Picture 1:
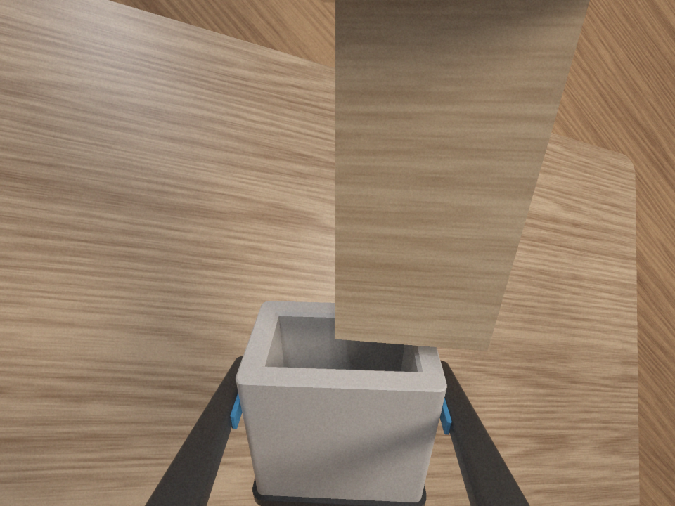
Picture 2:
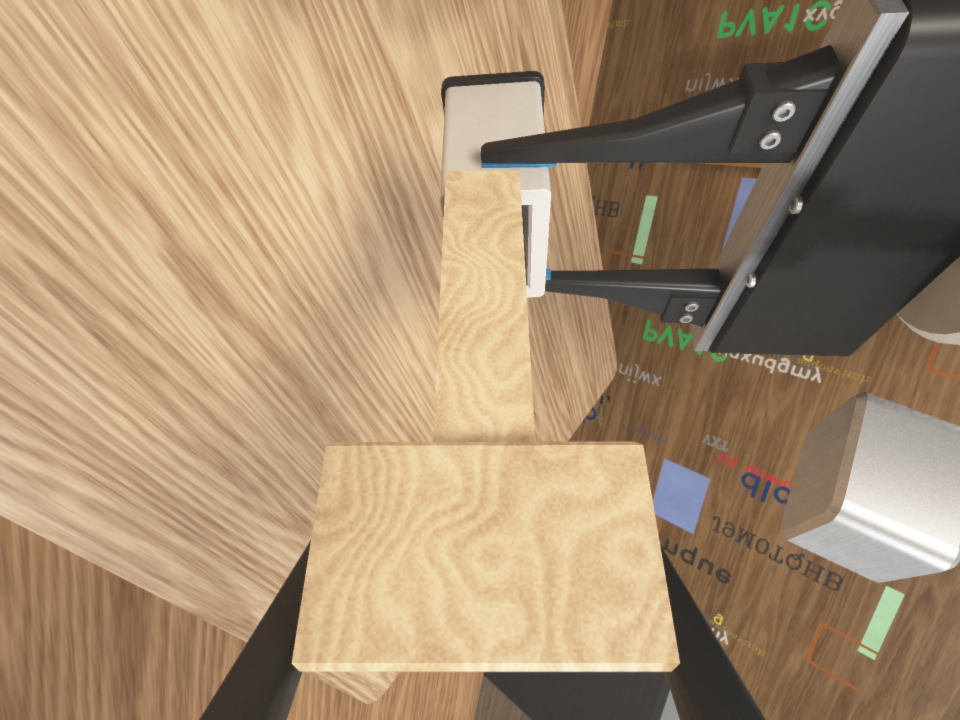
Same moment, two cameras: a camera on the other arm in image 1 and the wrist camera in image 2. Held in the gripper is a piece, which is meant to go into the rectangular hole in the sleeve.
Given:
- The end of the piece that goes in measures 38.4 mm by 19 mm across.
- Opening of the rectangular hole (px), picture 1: (342, 338)
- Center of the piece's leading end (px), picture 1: (407, 319)
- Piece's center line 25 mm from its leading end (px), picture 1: (417, 241)
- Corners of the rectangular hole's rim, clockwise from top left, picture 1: (278, 313), (408, 317), (418, 369), (264, 363)
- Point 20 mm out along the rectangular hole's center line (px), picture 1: (342, 279)
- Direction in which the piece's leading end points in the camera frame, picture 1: [0.00, 0.87, 0.49]
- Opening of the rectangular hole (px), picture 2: (498, 253)
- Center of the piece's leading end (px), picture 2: (482, 223)
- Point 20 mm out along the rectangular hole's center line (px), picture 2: (499, 303)
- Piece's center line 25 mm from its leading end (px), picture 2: (483, 293)
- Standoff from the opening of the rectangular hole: 0.0041 m
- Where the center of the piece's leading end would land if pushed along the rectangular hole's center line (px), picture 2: (482, 213)
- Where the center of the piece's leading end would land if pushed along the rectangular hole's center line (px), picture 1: (405, 331)

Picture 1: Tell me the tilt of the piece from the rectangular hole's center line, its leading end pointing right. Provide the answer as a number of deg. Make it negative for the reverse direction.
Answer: 0

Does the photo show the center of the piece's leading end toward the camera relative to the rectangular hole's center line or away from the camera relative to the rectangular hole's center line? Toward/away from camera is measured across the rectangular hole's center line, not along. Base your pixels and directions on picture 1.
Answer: Away

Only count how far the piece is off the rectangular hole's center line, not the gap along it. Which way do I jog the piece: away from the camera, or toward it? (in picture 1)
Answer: toward

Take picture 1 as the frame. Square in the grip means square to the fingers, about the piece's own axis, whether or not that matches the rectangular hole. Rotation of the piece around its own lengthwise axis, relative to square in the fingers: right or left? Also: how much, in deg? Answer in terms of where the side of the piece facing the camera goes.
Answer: 0 deg

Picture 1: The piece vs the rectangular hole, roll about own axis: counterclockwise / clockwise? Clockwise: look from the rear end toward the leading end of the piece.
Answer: Clockwise

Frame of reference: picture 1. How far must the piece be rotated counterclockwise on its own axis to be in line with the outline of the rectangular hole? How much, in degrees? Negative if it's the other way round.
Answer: 4

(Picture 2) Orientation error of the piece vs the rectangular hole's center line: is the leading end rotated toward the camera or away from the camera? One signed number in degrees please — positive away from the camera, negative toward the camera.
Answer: 0
